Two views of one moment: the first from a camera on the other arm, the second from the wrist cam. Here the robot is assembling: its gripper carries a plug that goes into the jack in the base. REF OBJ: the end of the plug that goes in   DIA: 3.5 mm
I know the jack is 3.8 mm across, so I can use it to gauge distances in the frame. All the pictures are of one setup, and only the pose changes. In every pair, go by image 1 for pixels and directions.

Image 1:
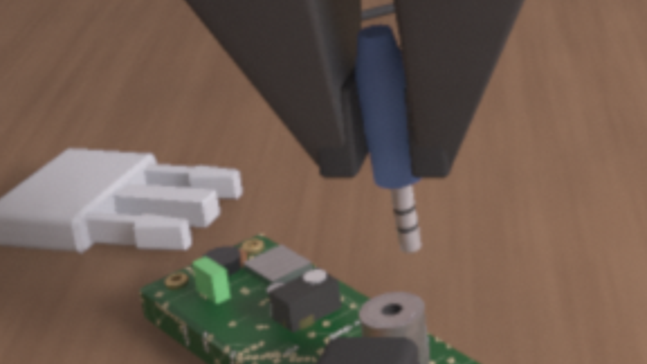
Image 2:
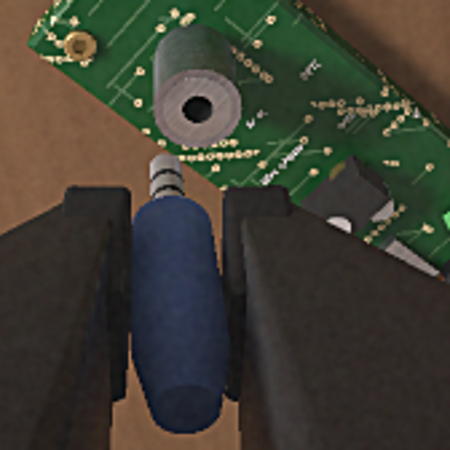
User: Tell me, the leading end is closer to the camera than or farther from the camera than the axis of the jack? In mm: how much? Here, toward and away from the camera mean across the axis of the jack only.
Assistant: Farther, 1 mm
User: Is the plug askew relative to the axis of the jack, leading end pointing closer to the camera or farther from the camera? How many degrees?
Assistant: Farther, 2 degrees
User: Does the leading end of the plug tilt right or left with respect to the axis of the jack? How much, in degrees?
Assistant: Right, 3 degrees
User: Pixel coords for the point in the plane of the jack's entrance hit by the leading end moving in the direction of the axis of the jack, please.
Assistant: (416, 304)

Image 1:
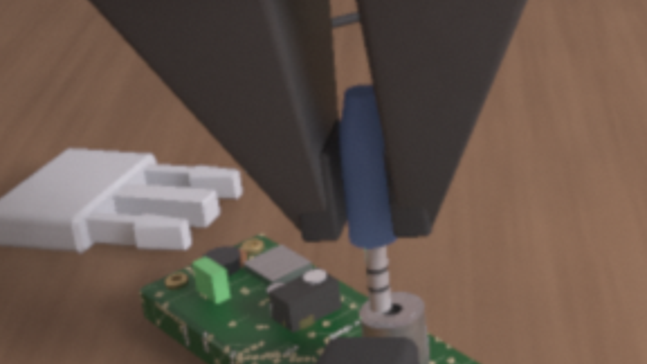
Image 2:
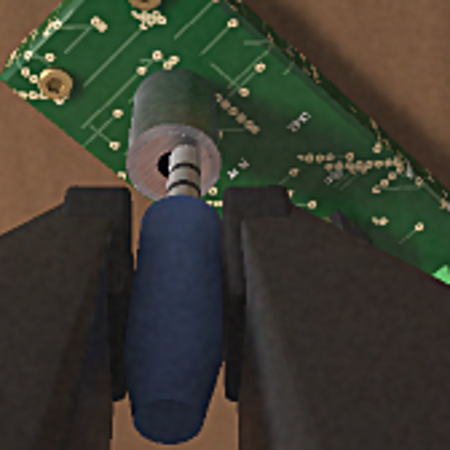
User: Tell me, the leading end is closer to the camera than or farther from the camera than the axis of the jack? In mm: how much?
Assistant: Closer, 2 mm
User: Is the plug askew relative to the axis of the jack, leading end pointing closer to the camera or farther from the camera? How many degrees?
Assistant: 0 degrees
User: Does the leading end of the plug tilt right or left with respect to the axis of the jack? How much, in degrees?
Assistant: Left, 1 degree
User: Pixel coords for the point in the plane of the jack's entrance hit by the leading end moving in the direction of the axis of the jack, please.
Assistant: (381, 317)

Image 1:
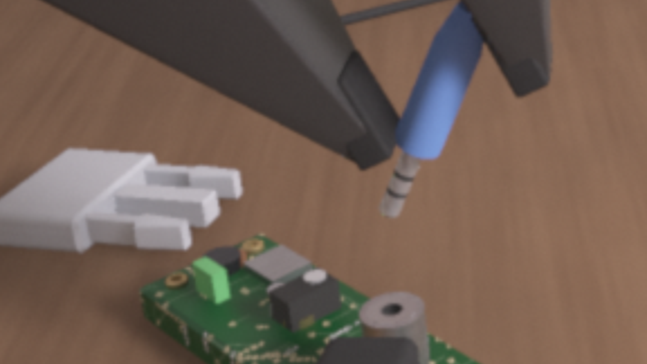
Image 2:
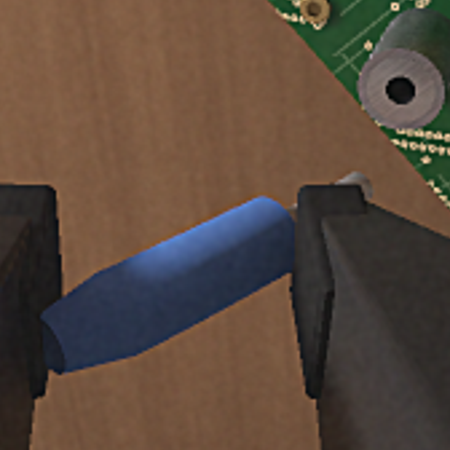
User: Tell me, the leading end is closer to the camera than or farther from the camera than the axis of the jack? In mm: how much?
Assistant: Farther, 4 mm
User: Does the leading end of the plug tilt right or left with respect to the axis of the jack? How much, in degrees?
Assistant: Left, 25 degrees
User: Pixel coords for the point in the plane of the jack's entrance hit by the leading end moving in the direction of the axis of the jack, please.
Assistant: (397, 296)

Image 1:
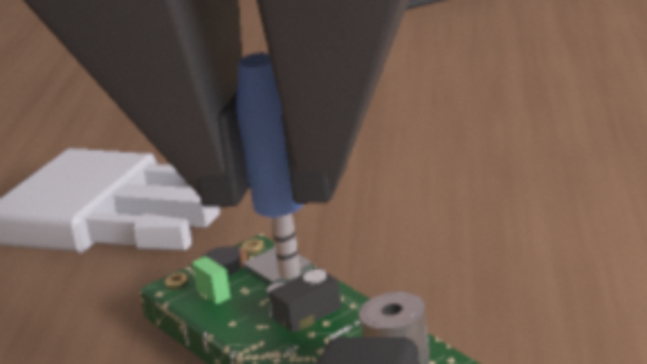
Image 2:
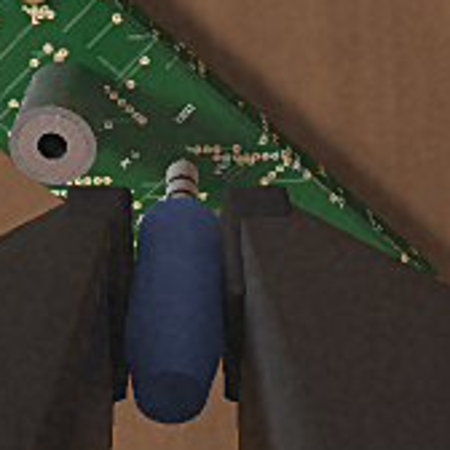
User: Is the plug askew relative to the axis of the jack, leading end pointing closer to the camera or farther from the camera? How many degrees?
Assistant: Farther, 4 degrees
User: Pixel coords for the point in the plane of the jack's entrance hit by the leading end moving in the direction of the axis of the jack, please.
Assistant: (296, 316)

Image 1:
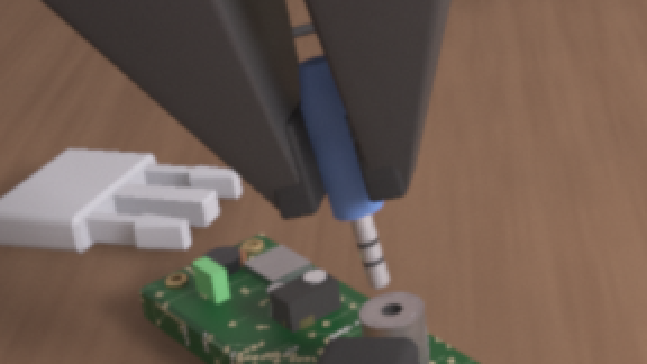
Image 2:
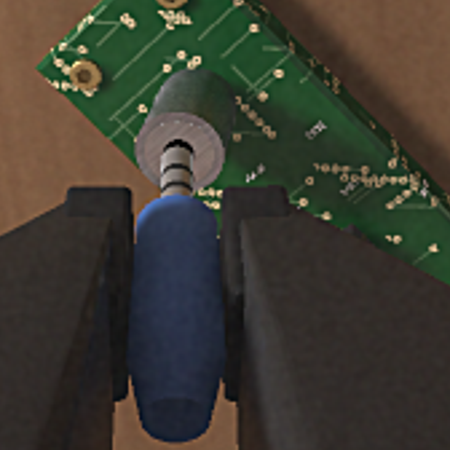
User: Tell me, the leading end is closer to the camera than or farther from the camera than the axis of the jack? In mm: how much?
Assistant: Closer, 3 mm
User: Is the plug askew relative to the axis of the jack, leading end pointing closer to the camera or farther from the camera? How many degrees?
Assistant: Closer, 6 degrees
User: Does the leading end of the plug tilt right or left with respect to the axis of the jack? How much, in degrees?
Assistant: Right, 8 degrees
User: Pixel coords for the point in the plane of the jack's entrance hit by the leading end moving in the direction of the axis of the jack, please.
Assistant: (384, 319)
